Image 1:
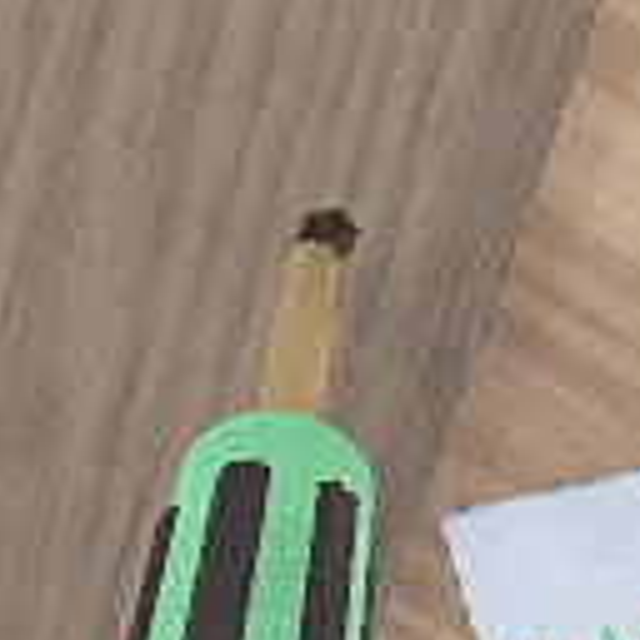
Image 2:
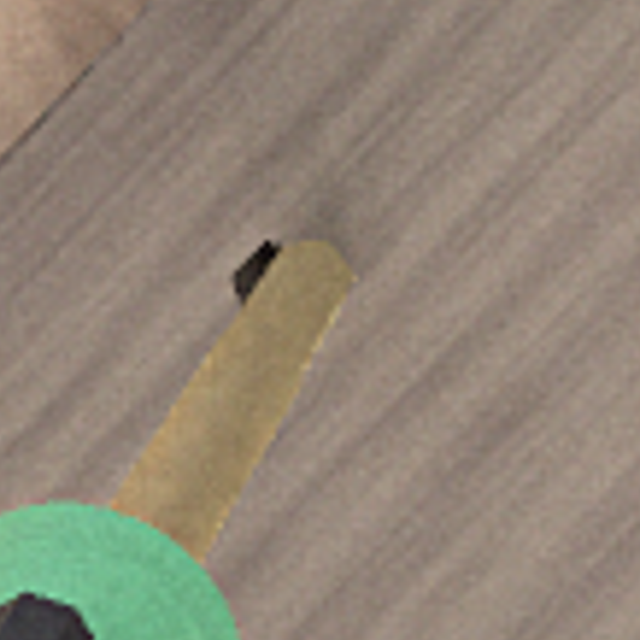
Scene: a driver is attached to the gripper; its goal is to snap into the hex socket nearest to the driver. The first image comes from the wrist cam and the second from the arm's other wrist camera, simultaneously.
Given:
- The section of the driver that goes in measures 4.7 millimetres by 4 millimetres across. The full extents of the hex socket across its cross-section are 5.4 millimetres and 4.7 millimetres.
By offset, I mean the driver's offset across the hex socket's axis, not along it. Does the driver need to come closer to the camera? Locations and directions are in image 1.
Yes.
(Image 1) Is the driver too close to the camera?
No.
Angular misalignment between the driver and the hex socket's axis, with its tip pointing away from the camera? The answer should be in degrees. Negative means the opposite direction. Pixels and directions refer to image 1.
1
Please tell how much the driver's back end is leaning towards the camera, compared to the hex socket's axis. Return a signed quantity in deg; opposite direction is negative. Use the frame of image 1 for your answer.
1
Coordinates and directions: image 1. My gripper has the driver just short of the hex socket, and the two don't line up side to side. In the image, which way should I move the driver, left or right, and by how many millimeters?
Right, 1.0 mm
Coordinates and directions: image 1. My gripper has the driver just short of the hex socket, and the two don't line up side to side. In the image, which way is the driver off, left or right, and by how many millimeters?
Left, 1.0 mm
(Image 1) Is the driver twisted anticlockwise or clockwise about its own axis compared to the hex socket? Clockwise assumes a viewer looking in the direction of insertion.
Anticlockwise
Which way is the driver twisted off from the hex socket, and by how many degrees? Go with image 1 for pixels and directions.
Counterclockwise, 20°
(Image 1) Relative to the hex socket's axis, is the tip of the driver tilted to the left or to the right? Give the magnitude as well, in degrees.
0 degrees
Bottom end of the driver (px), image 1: [312, 262]
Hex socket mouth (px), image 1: [328, 235]
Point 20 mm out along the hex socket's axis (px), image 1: [312, 359]
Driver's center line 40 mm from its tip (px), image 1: [267, 541]
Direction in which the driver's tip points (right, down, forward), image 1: [-0.06, -0.41, 0.91]
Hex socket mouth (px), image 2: [279, 288]
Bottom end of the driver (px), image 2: [313, 275]
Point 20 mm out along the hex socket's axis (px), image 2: [152, 481]
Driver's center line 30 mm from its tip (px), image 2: [111, 605]
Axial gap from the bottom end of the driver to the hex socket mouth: 0.0011 m
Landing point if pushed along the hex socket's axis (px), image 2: [318, 267]
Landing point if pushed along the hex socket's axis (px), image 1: [313, 256]
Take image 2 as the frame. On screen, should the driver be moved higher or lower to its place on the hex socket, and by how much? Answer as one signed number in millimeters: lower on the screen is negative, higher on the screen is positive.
-1.2 mm
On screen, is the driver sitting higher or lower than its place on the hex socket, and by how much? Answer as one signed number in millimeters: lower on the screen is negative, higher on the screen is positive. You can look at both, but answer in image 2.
+1.2 mm
